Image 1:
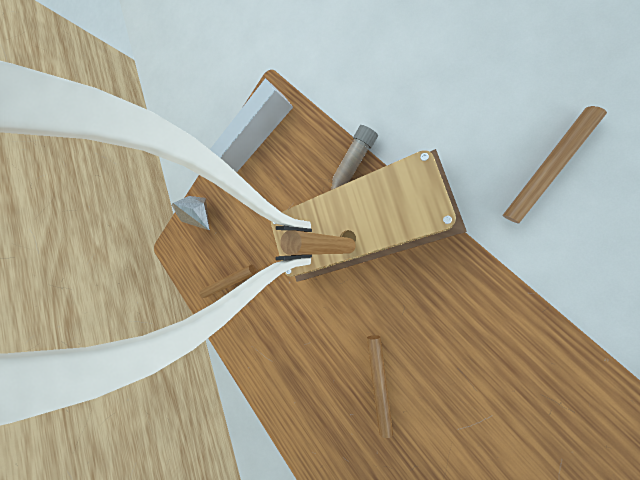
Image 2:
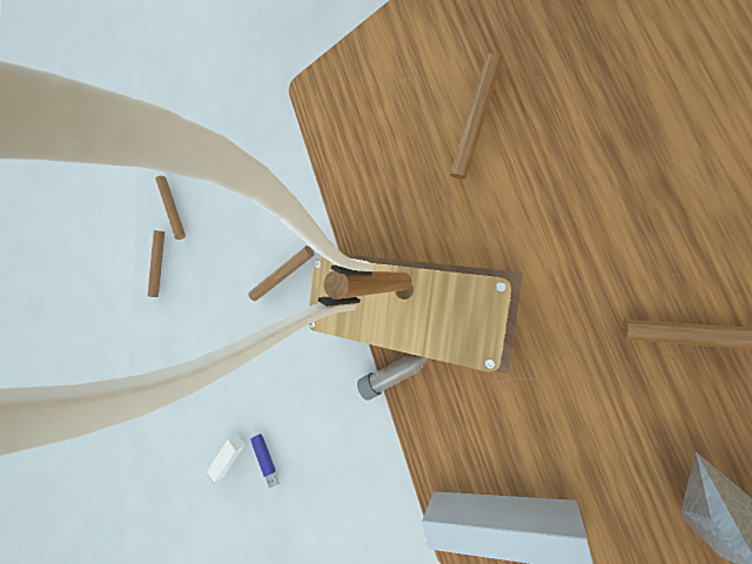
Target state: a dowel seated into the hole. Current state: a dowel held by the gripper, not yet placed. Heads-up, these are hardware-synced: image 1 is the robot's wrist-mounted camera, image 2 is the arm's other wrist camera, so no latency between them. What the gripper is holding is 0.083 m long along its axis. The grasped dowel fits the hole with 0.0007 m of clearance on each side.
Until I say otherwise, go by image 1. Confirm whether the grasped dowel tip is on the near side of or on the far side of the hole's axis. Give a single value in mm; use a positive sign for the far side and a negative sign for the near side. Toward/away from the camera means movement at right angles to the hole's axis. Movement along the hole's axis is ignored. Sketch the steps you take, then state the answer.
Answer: Image 1: leading end at [348, 245], hole at [347, 238]
Image 2: leading end at [402, 281], hole at [403, 289]
Let g be the gap along the axis, d the offset away from image 1's camera, and s the offset downward in image 1
s ≈ 5.3 mm
In image 1 it looks -0.5 mm out along the axis: 0.32 g + 0.95 d - 0.04 s = -0.5
In image 2 it looks 0.3 mm out along the axis: 0.33 g - 0.81 d - 0.48 s = 0.3
Solving: g = 4.3 mm, d = -1.8 mm
Final answer: -1.8
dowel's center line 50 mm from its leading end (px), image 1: [320, 244]
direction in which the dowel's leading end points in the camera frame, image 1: [0.45, 0.03, 0.89]
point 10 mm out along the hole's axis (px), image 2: [398, 289]
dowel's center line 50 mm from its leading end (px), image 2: [370, 283]
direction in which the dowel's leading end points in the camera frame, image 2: [0.43, -0.03, 0.90]
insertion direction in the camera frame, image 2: [0.43, -0.01, 0.90]
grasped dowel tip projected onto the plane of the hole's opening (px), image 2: [405, 281]
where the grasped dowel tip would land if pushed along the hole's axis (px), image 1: [349, 245]

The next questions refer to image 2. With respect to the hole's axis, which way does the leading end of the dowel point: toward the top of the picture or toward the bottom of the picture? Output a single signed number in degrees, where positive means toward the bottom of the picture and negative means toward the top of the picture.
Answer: -1
